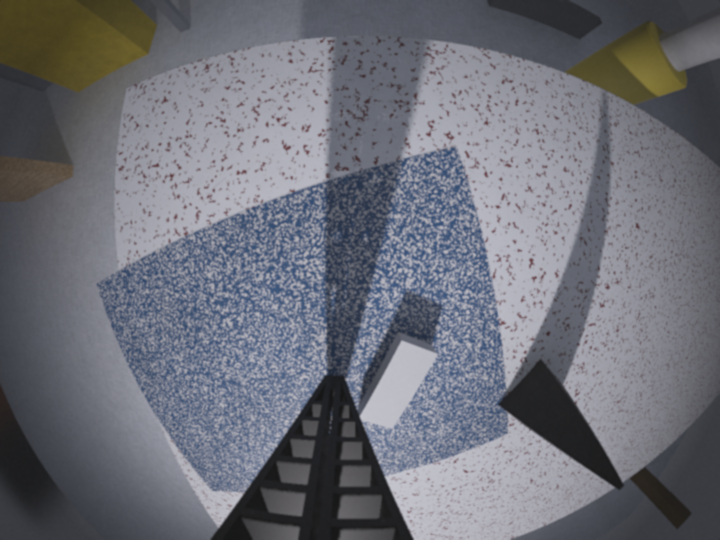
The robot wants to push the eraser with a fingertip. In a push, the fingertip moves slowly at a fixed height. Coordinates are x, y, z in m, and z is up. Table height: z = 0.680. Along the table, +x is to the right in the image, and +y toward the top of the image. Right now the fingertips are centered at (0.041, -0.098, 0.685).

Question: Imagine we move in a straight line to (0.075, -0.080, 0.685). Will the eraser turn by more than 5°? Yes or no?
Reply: Yes
